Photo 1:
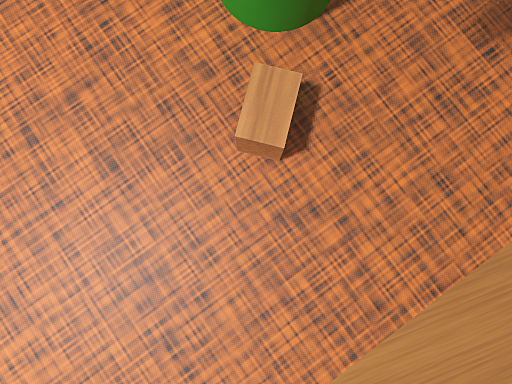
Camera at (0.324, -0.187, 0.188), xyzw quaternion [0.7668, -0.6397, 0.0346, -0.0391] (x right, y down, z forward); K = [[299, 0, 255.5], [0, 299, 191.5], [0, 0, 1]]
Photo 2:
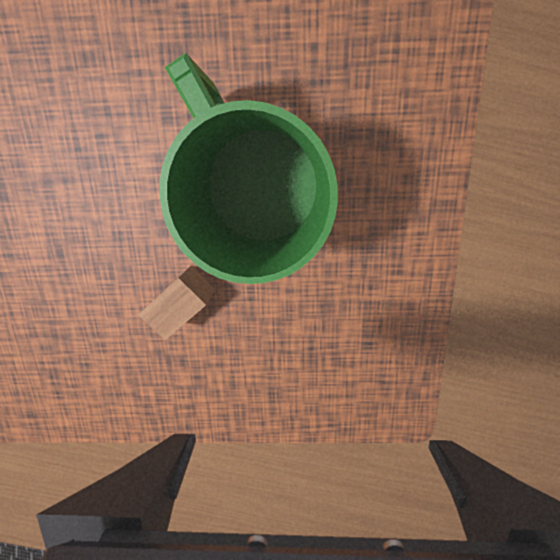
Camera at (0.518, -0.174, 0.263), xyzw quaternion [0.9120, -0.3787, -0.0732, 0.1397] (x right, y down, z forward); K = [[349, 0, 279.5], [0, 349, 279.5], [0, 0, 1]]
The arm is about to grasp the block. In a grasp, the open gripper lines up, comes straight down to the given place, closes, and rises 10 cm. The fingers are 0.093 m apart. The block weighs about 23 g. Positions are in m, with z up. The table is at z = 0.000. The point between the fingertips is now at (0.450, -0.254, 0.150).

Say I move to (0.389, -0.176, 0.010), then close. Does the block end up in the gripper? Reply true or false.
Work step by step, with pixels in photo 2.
Open fingertips: (115, 290) and (234, 292)
Their height above the table: 0.010 m
Way in: clear.
The fingers overlap it by 0.023 m from their tips.
Width at the pads: 0.035 m
Once gripped, the pads press on it about 10° from head-on.
Weight: about 23 g
Center of mass: (178, 301), 0.007 m horizontally from the middle of where it's gripped
The pads can hold that.
Answer: true

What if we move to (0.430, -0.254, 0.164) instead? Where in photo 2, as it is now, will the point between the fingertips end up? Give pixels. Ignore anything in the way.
(274, 499)

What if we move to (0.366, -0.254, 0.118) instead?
(196, 482)
